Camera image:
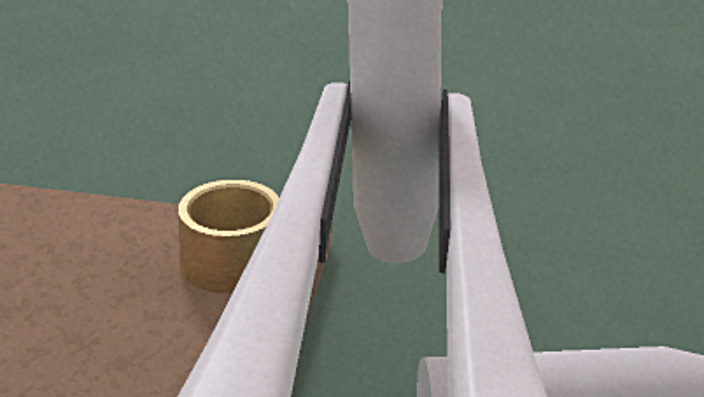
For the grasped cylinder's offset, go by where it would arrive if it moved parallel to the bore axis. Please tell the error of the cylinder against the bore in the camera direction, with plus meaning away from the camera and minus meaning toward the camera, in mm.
-15.1 mm
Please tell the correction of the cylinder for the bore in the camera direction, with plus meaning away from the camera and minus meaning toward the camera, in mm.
+15.1 mm
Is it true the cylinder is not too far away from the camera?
Yes
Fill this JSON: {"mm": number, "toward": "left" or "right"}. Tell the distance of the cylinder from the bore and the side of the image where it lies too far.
{"mm": 25.7, "toward": "right"}
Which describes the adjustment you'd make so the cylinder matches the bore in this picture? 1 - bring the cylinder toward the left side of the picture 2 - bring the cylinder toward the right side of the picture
1
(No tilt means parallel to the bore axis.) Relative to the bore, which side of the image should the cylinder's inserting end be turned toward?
Left
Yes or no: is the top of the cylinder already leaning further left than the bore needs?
yes
